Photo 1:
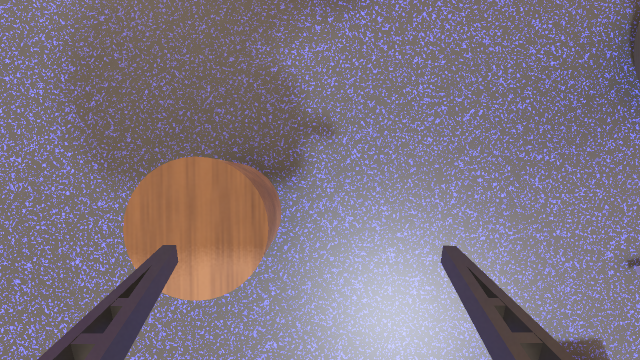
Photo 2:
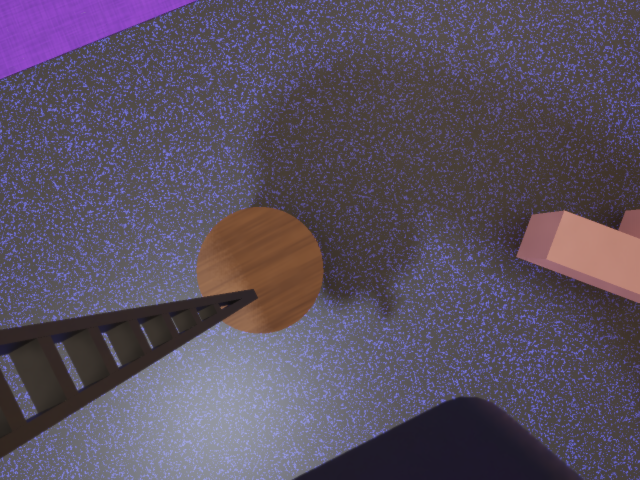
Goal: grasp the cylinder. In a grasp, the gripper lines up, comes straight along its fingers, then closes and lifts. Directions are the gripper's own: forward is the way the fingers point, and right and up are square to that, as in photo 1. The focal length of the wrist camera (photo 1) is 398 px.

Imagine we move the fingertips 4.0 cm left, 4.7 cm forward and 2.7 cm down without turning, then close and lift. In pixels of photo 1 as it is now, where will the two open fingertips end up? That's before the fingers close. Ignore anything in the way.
(119, 249) and (294, 249)

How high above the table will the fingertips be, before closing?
5.4 cm

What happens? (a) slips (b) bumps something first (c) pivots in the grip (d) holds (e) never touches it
d

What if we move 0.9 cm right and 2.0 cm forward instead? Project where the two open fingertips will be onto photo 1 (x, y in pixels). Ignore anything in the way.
(226, 218) and (449, 219)

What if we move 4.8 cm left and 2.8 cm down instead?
(12, 340) and (259, 339)

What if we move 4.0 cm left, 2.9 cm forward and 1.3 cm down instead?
(87, 241) and (292, 242)

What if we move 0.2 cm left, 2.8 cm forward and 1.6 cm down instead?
(203, 252) and (405, 252)

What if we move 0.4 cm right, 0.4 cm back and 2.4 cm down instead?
(196, 338) and (448, 337)

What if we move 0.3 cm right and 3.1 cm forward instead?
(215, 204) and (421, 205)
